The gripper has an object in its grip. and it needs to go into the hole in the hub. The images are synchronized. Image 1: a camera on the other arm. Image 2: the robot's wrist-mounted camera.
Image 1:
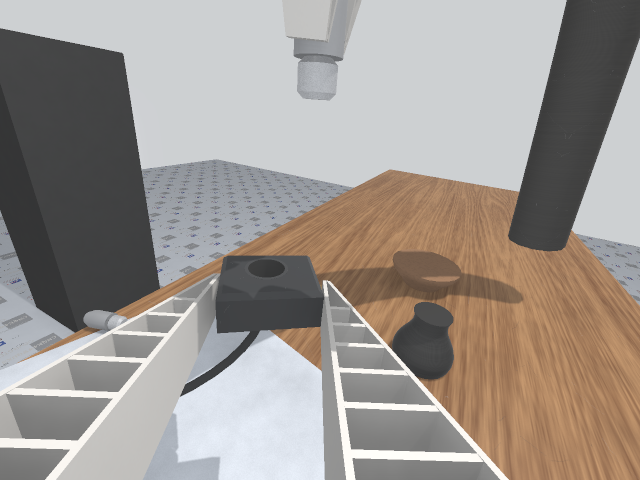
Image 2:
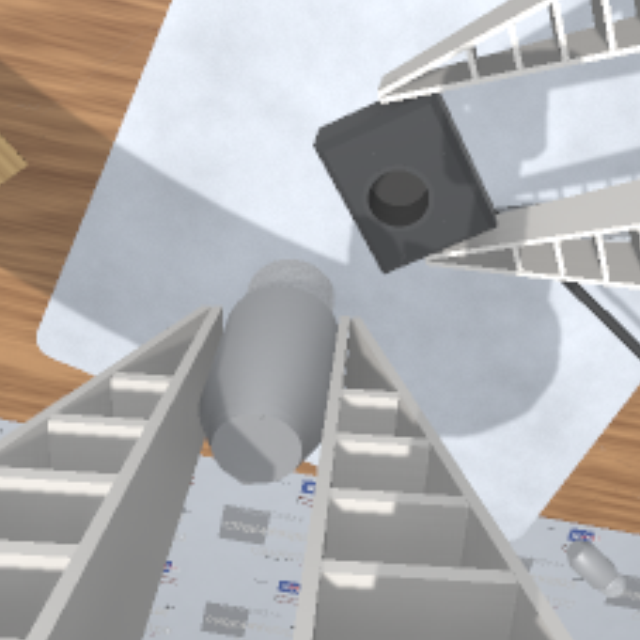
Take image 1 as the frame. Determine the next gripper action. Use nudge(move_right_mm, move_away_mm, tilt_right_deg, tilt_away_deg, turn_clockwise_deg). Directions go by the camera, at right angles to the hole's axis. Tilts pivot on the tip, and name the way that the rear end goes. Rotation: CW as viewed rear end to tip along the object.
nudge(-16.2, -13.5, 2, 0, 0)

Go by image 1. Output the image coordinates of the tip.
(316, 99)

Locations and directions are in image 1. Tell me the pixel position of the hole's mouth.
(266, 268)

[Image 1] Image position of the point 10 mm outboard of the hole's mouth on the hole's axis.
(267, 247)

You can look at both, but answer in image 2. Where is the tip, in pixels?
(292, 290)

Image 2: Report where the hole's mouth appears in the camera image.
(398, 198)

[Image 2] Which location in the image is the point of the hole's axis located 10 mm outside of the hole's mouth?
(397, 214)

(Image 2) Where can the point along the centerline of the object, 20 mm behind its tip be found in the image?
(278, 356)

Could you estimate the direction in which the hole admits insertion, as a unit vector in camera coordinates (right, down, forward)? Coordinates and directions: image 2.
[0.00, -0.40, 0.92]

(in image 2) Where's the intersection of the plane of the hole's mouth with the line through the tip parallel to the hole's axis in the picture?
(328, 158)

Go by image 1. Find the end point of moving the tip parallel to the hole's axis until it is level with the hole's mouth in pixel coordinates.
(302, 255)
